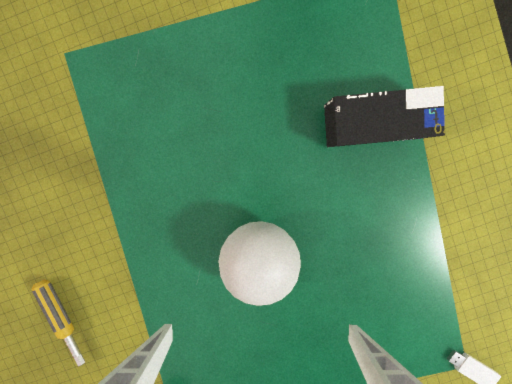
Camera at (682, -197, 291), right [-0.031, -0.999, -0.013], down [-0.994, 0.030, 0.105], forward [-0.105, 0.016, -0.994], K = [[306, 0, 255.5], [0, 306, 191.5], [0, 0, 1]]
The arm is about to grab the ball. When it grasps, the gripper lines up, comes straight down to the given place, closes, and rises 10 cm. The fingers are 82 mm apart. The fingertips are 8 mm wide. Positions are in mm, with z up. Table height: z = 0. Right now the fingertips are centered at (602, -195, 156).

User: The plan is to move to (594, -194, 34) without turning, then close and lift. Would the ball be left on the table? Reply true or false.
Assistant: false

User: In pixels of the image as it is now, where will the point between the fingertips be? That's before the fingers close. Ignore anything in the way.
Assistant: (258, 261)

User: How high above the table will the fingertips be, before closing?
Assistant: 34 mm

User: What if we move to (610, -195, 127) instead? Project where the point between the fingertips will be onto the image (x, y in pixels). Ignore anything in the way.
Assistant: (259, 289)

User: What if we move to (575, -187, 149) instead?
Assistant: (245, 375)

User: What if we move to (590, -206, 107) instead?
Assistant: (277, 305)

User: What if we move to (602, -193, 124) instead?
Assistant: (256, 301)
